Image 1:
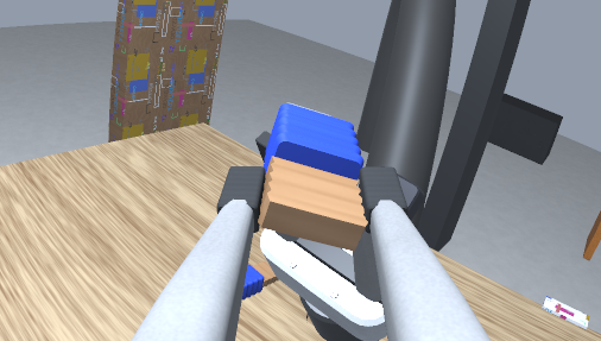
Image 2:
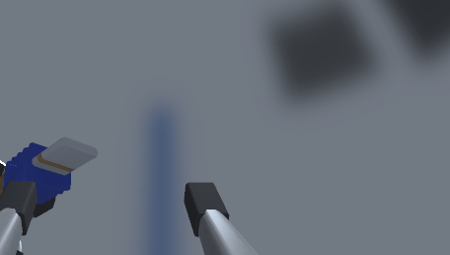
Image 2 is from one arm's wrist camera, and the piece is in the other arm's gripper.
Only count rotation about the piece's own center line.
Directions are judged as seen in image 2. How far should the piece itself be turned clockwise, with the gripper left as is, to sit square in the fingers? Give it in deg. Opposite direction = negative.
+18
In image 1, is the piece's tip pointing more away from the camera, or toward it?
away
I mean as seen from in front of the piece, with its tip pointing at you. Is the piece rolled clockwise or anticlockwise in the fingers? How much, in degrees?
anticlockwise, 18°
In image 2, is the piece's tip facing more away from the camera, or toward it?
toward
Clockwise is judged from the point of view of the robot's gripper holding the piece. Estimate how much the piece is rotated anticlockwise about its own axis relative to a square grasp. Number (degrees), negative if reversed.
-18
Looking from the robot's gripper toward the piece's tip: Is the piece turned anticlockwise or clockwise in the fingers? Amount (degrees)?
clockwise, 18°
